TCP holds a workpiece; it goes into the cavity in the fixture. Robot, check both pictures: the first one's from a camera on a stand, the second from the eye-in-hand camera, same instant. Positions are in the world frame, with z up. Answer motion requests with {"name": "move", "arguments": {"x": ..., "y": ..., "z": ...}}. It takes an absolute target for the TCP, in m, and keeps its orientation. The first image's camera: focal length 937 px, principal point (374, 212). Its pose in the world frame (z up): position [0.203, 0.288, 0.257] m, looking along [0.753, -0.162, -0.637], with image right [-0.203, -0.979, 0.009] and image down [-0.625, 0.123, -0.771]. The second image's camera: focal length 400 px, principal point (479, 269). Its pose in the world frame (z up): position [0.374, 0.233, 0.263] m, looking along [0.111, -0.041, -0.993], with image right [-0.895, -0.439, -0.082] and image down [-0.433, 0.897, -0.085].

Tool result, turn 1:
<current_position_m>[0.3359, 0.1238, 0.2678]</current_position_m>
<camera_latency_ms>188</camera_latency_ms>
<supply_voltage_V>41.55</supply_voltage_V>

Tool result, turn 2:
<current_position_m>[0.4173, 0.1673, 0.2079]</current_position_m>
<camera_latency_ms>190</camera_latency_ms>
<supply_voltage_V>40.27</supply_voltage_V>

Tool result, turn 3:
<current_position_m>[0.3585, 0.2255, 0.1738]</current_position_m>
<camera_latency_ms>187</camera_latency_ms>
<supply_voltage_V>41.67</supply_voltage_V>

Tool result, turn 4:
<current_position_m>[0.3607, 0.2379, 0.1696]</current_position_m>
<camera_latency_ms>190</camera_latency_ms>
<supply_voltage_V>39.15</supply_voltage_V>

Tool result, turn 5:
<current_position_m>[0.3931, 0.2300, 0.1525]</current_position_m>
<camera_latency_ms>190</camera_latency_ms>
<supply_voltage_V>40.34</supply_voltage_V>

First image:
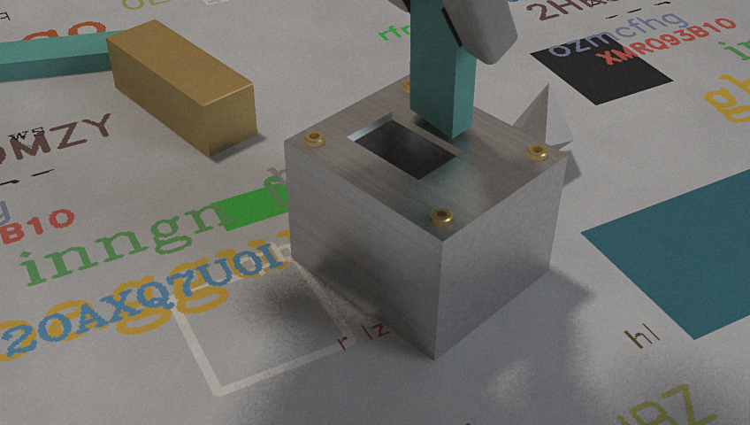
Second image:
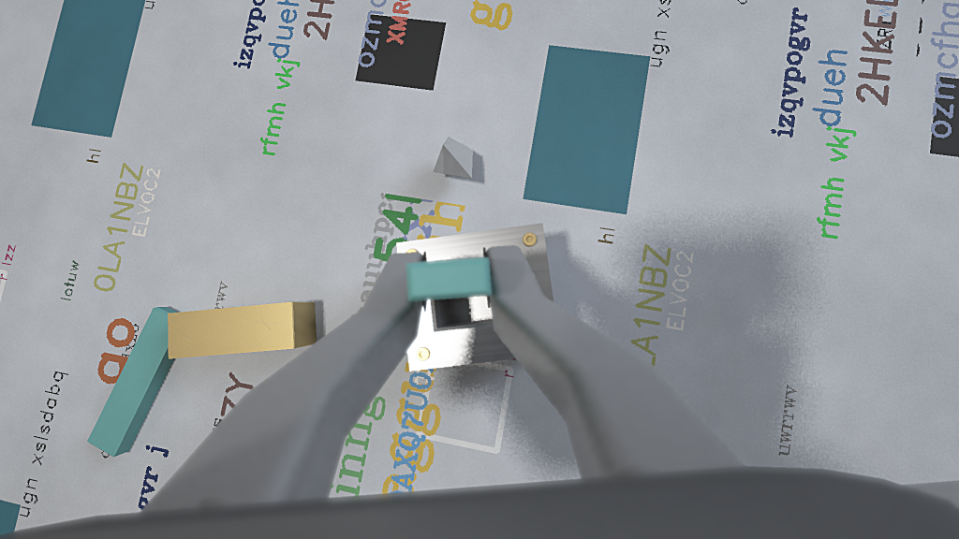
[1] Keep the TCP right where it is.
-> {"name": "move", "arguments": {"x": 0.3931, "y": 0.2300, "z": 0.1525}}

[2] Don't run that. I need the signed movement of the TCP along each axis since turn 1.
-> [0.0572, 0.1062, -0.1153]

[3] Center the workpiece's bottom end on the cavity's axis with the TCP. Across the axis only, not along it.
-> {"name": "move", "arguments": {"x": 0.3858, "y": 0.2411, "z": 0.1525}}
